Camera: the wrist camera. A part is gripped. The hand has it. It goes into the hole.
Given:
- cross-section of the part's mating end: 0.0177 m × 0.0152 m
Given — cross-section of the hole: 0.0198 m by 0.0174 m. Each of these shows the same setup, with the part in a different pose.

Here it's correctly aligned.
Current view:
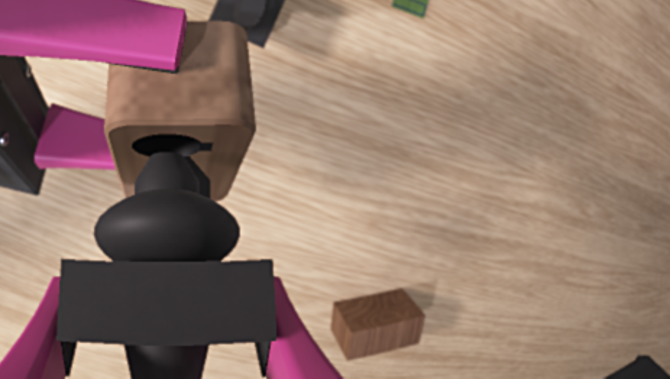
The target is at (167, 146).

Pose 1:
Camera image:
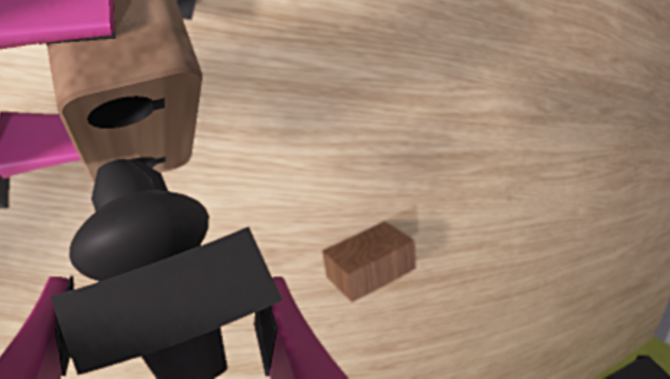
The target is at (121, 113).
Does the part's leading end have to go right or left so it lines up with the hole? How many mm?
right, 5 mm

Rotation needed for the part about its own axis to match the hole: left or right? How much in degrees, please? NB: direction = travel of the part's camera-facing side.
0 degrees

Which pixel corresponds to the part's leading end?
(113, 166)

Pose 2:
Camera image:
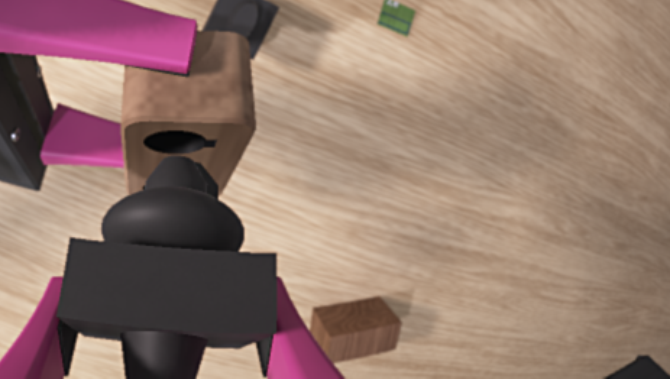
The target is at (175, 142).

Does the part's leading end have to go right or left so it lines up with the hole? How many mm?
left, 1 mm

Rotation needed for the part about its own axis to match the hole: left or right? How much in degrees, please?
right, 1 degree

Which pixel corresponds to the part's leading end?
(178, 162)

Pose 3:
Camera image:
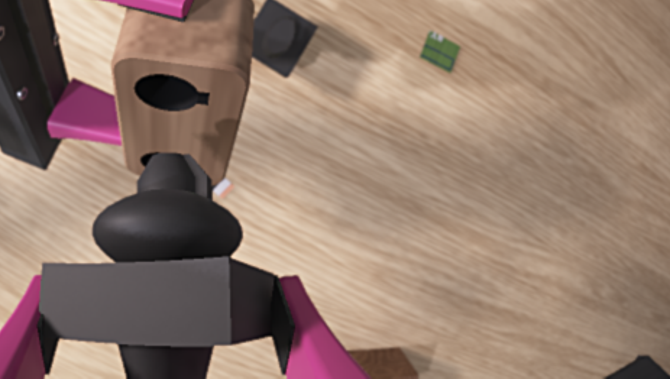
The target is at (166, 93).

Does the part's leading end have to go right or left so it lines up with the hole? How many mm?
left, 4 mm

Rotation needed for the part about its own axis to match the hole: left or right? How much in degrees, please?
right, 23 degrees

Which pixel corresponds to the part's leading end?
(168, 158)

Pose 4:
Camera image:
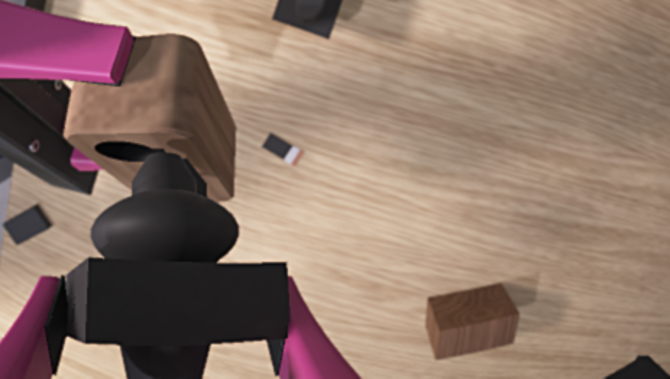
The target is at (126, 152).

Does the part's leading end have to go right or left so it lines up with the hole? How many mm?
left, 10 mm

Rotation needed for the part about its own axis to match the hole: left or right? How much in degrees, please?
left, 33 degrees

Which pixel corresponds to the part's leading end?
(164, 158)

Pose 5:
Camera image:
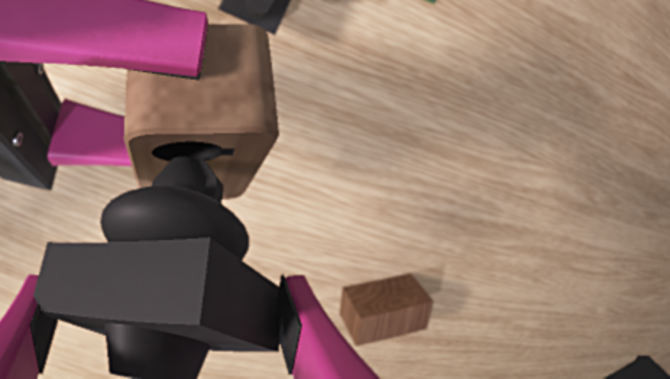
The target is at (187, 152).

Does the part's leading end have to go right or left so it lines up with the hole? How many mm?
0 mm

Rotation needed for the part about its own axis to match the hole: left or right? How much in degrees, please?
right, 31 degrees

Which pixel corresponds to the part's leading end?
(186, 164)

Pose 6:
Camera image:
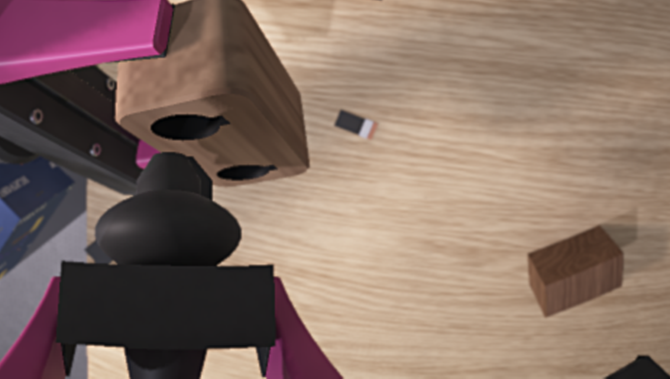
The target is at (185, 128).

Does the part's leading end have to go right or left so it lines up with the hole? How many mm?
right, 4 mm

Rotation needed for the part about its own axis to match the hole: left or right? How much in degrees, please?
left, 27 degrees

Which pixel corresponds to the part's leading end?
(169, 157)

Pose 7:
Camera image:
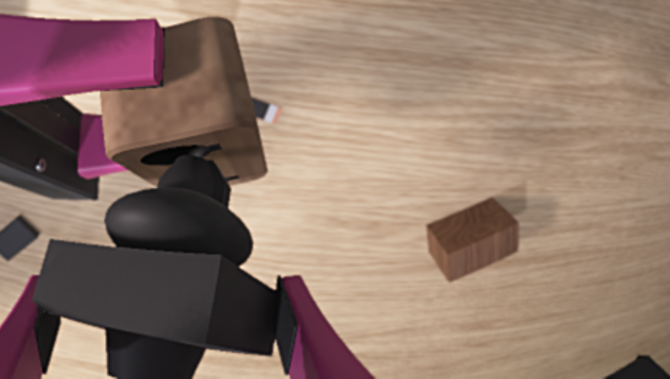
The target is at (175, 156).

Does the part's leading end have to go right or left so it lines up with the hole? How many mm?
left, 4 mm

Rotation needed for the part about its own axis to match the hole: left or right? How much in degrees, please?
right, 14 degrees

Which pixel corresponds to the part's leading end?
(194, 162)
